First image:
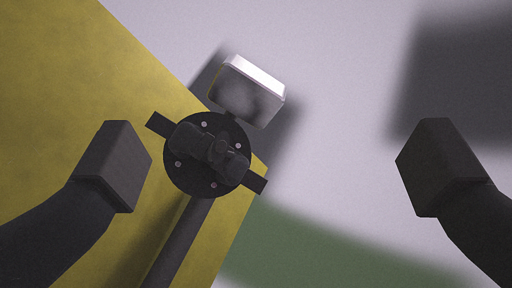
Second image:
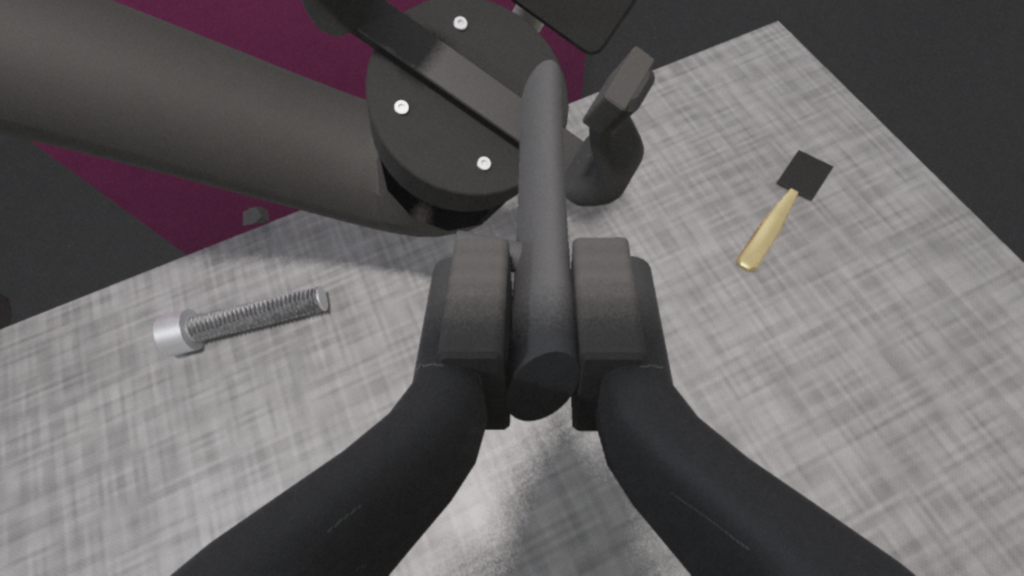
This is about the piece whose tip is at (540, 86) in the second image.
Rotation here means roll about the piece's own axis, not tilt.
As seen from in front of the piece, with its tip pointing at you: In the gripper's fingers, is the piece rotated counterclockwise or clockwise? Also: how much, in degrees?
15 deg counterclockwise
